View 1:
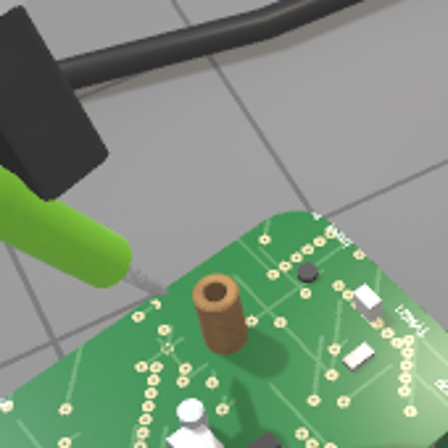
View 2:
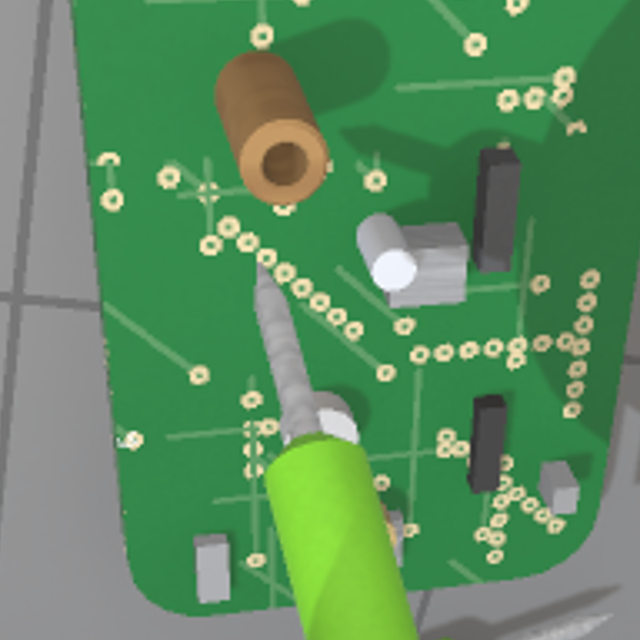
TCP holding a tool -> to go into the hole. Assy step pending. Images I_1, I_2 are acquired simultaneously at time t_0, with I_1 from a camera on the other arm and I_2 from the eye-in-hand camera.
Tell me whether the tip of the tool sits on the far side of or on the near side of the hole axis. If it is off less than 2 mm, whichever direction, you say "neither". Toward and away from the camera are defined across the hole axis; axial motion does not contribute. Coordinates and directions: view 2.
Far side
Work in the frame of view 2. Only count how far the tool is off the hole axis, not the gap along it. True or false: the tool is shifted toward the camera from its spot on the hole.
False
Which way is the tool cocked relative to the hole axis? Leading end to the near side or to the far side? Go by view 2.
Near side
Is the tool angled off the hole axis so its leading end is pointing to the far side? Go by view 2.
No
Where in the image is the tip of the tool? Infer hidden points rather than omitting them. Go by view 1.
[167, 293]
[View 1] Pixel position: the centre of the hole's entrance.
[215, 291]
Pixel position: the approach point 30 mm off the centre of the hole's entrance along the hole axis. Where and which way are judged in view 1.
[184, 167]
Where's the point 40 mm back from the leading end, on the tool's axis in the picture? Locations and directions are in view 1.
[20, 214]
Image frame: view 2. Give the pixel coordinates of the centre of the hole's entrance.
[285, 165]
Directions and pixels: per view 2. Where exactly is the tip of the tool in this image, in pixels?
[259, 263]
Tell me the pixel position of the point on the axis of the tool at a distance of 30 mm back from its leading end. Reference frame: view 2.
[352, 604]
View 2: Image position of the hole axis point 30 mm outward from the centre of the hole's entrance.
[372, 381]
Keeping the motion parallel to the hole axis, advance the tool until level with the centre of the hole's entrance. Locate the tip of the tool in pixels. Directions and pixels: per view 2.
[253, 244]
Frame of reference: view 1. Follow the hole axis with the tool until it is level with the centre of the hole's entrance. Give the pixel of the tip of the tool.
[170, 304]
